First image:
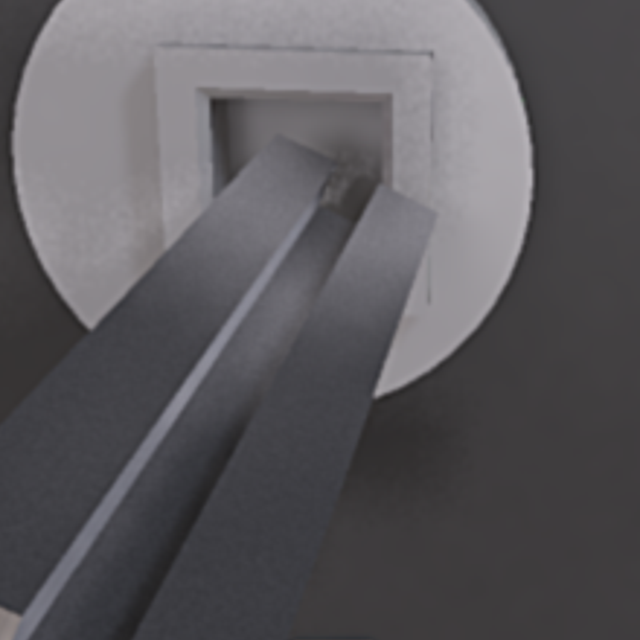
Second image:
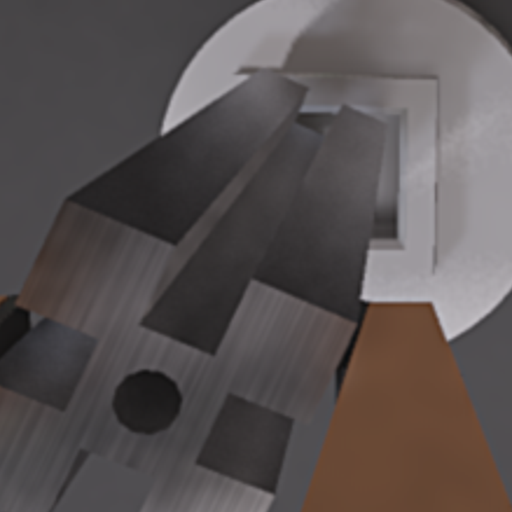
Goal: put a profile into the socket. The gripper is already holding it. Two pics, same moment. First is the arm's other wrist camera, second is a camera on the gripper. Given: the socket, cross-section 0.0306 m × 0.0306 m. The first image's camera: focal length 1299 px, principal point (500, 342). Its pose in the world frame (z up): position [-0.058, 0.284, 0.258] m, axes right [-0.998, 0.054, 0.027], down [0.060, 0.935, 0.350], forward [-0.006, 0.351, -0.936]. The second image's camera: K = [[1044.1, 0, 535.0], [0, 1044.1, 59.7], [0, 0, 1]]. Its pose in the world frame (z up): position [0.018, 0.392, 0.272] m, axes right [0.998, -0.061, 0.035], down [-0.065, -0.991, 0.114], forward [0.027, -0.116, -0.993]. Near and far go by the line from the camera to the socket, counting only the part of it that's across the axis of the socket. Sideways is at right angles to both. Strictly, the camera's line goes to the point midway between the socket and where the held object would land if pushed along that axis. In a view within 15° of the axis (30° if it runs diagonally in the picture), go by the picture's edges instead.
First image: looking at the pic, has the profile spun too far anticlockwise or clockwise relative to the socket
clockwise
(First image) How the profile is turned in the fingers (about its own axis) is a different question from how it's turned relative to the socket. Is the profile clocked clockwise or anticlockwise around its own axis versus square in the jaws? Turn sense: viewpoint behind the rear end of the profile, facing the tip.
clockwise
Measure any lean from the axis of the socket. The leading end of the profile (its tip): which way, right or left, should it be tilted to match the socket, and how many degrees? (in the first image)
Left, 4°
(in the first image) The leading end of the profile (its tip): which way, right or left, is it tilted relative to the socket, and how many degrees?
Right, 4°
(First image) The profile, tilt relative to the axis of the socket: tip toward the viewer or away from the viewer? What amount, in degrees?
toward, 3 deg
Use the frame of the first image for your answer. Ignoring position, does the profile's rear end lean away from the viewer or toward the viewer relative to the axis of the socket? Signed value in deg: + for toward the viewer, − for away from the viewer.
-3
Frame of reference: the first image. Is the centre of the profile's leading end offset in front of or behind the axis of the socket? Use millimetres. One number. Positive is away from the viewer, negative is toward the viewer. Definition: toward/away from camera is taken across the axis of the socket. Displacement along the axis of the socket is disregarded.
4.7
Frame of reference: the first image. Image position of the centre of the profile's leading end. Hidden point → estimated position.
(323, 248)
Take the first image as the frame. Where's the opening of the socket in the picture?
(295, 186)
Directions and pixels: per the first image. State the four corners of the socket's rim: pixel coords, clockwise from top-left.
(206, 99), (381, 104), (380, 270), (213, 265)
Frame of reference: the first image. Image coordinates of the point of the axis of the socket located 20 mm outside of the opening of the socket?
(281, 215)
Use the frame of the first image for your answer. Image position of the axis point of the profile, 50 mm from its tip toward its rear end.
(257, 360)
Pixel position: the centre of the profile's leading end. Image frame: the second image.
(297, 156)
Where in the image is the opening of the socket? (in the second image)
(333, 178)
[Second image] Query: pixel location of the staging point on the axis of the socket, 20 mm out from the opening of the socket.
(319, 198)
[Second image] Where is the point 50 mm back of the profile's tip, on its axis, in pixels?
(267, 206)
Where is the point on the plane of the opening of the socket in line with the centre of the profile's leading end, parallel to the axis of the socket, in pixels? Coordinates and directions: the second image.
(307, 145)
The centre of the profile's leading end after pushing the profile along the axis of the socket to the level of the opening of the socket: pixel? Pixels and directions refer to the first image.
(330, 229)
